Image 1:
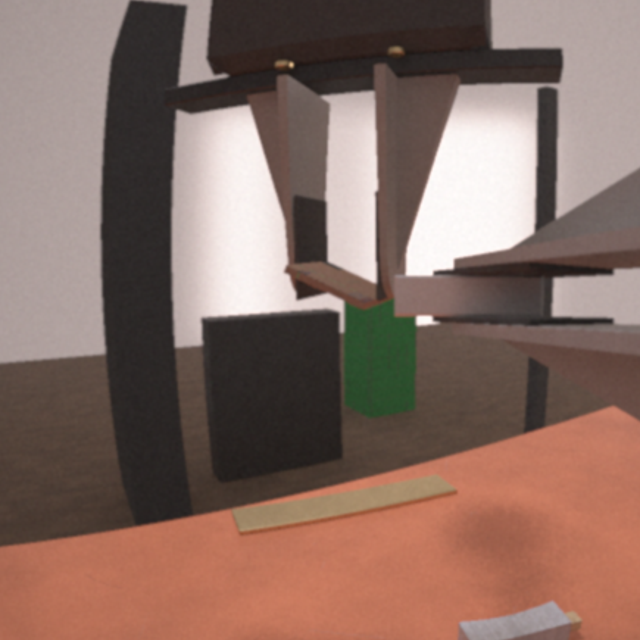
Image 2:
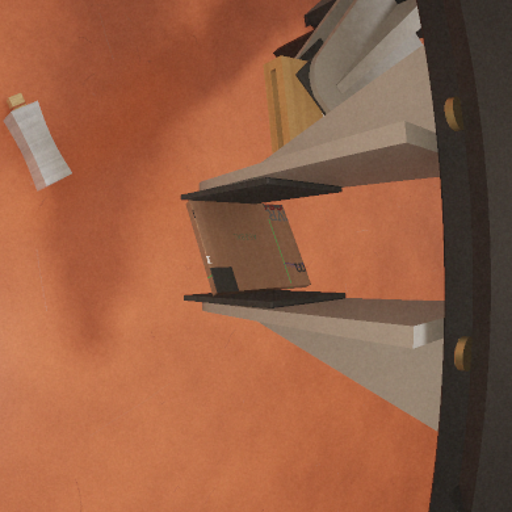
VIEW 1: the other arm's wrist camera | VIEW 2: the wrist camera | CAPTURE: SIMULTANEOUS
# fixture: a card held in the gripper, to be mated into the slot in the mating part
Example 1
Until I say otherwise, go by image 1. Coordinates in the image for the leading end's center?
(323, 287)
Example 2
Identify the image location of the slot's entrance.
(474, 297)
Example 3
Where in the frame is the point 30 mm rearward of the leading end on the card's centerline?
(358, 280)
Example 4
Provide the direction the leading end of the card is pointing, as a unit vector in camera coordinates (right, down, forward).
[-0.15, 0.12, -0.98]
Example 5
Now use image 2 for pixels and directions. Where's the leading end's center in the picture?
(294, 245)
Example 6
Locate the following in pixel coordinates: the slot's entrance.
(277, 109)
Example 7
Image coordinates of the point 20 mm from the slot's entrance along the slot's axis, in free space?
(217, 102)
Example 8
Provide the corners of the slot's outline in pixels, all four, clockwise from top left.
(270, 70), (275, 68), (284, 150), (278, 151)
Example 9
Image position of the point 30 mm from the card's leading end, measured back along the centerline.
(207, 246)
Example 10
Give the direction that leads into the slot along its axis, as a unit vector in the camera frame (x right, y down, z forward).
[0.87, -0.08, 0.48]
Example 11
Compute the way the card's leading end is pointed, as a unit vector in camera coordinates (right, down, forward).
[0.82, -0.03, 0.58]
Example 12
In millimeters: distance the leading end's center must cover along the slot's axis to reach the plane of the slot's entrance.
0.3 mm
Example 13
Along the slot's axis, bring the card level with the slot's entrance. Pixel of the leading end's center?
(295, 245)
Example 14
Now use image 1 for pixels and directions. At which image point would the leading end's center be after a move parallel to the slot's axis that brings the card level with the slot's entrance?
(322, 287)
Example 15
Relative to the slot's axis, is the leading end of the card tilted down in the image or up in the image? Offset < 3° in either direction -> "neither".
down
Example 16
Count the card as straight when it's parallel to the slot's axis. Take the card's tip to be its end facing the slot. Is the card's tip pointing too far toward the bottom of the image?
Yes
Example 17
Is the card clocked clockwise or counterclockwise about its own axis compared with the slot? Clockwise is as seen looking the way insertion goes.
counterclockwise
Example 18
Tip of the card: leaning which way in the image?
Left
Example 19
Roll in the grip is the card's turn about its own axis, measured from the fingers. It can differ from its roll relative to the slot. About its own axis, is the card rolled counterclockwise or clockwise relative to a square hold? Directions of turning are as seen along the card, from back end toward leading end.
counterclockwise
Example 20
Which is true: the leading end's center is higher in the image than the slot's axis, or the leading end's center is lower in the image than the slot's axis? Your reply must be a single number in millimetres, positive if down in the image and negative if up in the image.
-2.9
